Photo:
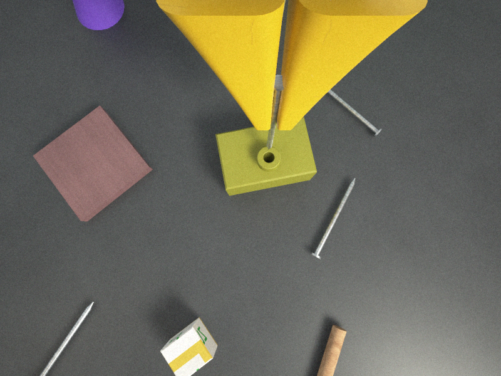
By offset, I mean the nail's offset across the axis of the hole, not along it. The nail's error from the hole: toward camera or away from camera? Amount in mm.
Away from camera, 4.1 mm.
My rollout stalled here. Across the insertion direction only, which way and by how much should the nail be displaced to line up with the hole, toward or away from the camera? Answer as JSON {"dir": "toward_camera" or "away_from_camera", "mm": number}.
{"dir": "toward_camera", "mm": 4.1}
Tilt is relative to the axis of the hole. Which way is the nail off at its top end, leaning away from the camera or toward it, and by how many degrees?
Away from the camera, 11°
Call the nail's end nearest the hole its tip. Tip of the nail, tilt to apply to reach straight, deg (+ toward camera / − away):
-11°
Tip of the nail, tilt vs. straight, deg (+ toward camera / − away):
11°
